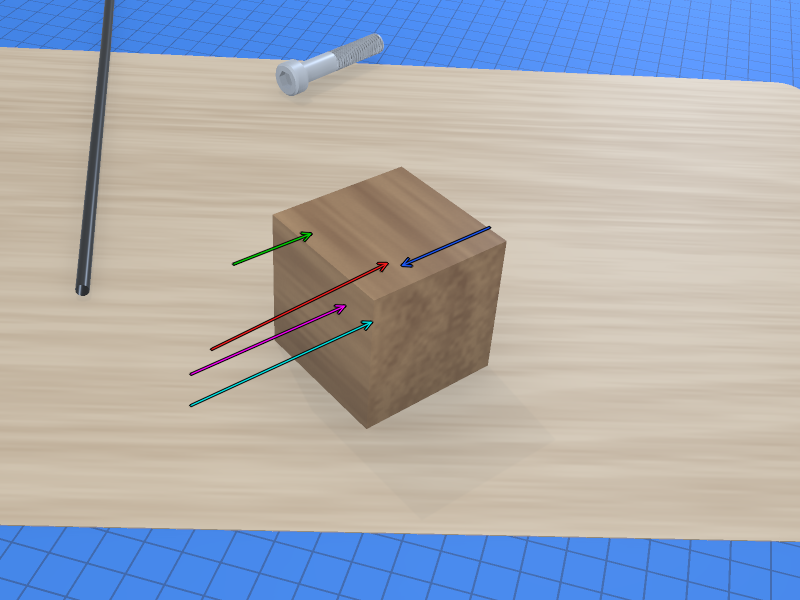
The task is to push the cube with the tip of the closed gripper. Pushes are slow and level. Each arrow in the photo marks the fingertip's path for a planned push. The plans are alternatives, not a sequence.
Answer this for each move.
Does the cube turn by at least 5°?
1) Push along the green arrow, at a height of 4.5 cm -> Yes
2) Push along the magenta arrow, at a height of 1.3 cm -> Yes
